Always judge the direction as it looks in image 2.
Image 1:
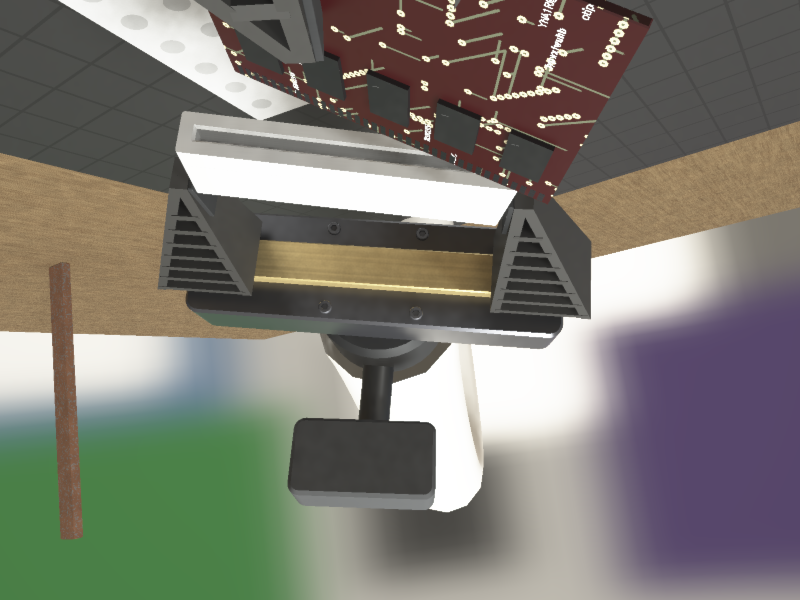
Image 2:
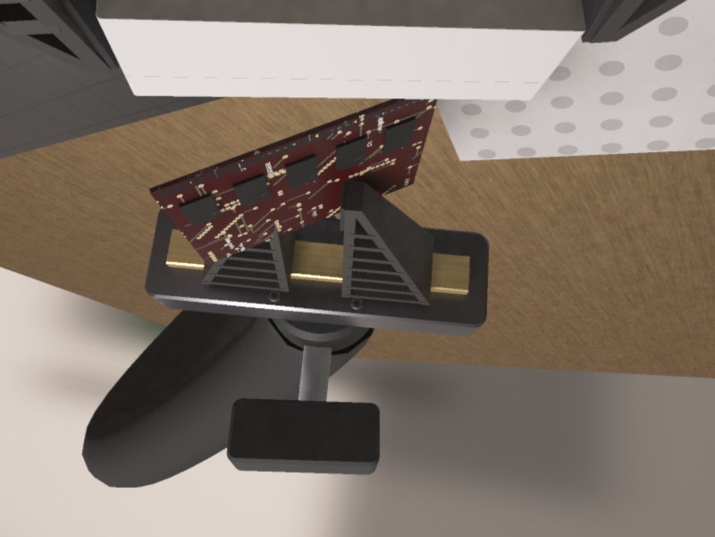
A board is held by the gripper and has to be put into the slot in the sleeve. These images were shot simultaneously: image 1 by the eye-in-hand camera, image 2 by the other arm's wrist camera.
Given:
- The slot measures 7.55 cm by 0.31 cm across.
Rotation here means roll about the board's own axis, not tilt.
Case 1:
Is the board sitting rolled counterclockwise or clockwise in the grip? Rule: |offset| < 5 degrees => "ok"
Counterclockwise

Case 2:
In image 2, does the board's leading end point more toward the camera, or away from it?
Toward
